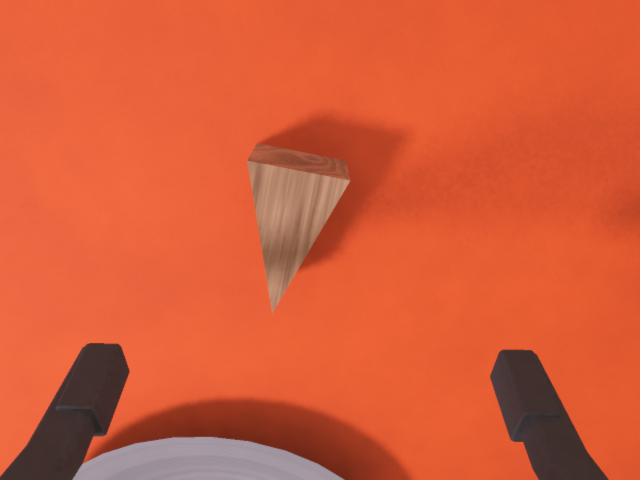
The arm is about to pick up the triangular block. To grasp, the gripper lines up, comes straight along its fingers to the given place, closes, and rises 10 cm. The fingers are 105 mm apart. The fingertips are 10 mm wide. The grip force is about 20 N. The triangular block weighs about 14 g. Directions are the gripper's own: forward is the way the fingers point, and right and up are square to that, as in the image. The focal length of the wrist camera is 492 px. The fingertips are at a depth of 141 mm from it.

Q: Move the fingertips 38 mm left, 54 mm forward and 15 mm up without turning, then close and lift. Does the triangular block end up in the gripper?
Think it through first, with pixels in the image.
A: Open fingertips: [55, 204] and [353, 210]
Their height above the table: 14 mm
Way in: clear.
The fingers overlap it by 14 mm from their tips.
Width at the pads: 27 mm
Once gripped, the pads press on it about 15° from head-on.
Weight: about 14 g
Center of mass: [291, 208]
The pads can hold that.
Answer: Yes.

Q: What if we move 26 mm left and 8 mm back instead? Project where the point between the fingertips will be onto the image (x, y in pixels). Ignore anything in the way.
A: [214, 384]

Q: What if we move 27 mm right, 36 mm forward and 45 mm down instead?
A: [377, 360]

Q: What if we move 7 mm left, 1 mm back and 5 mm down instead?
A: [285, 374]

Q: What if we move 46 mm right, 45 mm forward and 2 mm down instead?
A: [440, 264]
